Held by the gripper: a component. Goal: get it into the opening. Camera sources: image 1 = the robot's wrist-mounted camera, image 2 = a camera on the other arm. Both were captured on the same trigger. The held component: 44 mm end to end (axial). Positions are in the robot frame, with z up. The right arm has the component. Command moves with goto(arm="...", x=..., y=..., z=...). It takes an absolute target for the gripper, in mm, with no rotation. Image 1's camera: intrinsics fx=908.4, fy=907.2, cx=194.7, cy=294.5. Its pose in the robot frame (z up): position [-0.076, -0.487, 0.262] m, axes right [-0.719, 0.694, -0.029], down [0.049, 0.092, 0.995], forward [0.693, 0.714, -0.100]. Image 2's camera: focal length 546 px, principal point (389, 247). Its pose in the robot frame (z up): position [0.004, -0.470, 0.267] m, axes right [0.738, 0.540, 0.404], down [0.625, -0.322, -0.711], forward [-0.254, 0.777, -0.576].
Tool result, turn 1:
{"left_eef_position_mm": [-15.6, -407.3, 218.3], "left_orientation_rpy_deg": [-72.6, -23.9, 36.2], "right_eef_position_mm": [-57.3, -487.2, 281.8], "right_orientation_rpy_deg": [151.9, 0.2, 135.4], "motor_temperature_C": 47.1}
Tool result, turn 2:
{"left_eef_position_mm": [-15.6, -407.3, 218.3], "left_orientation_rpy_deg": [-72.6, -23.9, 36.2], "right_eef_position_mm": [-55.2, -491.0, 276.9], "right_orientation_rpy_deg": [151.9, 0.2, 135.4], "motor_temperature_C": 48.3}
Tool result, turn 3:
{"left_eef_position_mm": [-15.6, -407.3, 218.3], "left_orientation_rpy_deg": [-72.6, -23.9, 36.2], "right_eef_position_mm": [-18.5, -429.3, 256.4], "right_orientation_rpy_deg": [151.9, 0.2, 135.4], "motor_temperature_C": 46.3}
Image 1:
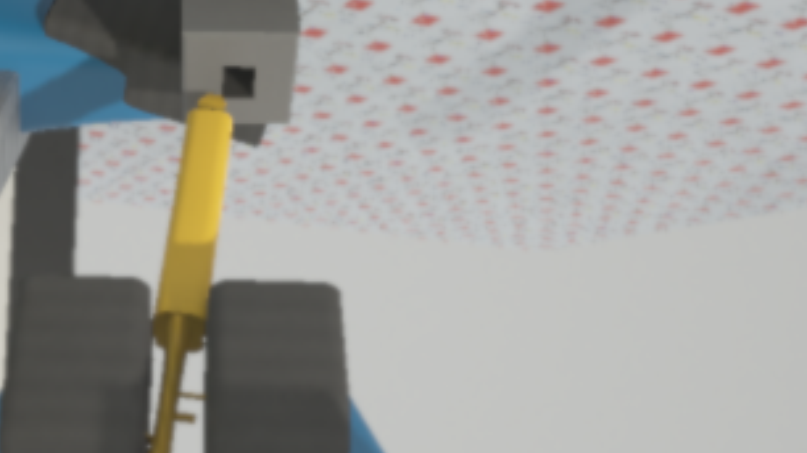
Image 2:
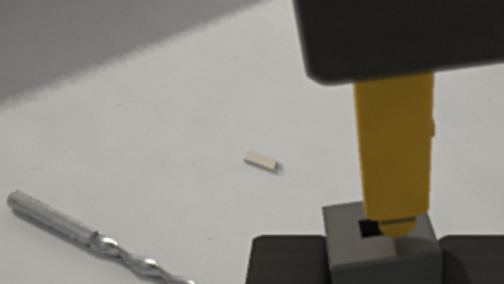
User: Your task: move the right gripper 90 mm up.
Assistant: goto(arm="right", x=-18.5, y=-429.3, z=346.4)
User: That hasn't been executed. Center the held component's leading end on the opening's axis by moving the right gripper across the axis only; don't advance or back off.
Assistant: goto(arm="right", x=-21.4, y=-428.7, z=255.6)
